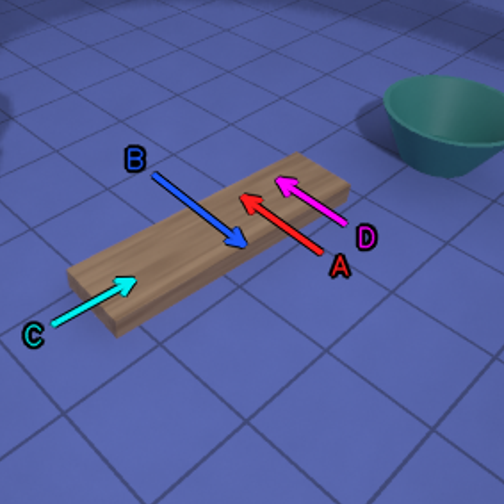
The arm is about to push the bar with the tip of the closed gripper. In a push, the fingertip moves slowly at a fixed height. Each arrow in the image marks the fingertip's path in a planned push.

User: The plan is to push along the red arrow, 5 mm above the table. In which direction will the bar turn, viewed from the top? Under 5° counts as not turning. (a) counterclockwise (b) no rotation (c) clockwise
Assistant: a
